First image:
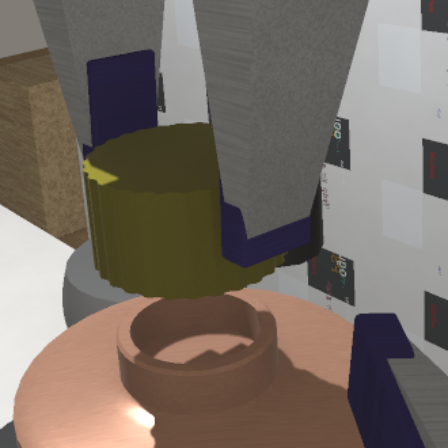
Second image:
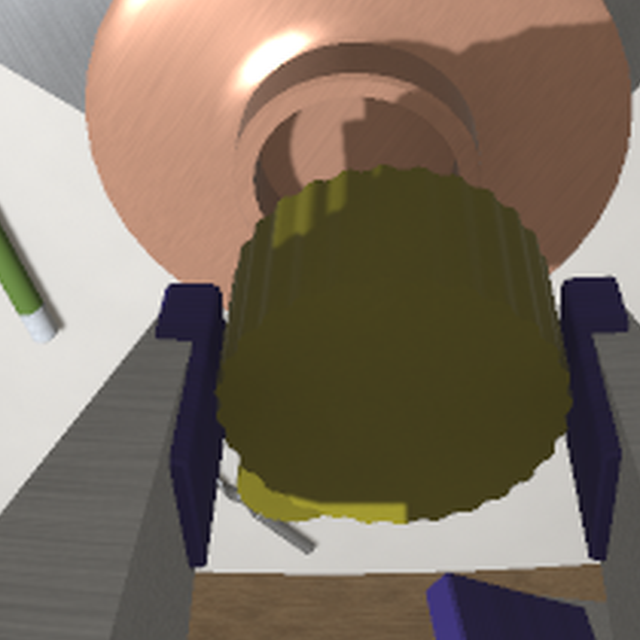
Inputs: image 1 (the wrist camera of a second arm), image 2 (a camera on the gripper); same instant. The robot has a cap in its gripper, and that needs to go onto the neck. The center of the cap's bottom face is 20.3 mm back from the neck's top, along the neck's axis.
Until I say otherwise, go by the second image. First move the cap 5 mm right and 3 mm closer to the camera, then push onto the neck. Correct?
Not yet. That move goes the wrong way. Shift the cap 5 mm left and 3 mm closer to the camera. Then push it straight on.

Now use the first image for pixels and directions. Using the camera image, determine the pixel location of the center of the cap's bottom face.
[190, 250]

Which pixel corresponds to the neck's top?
[195, 325]

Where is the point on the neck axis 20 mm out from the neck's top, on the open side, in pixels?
[187, 240]

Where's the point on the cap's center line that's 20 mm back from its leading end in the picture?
[182, 157]

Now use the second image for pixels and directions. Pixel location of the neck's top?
[356, 185]

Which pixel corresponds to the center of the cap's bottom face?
[391, 296]

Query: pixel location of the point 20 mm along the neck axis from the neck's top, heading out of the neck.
[354, 276]

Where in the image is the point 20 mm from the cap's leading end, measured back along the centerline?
[394, 410]

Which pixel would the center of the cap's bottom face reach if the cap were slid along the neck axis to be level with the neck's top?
[389, 202]

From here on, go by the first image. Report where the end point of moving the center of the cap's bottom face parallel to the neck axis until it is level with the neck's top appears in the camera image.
[198, 338]

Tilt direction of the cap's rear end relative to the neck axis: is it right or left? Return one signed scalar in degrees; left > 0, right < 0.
0
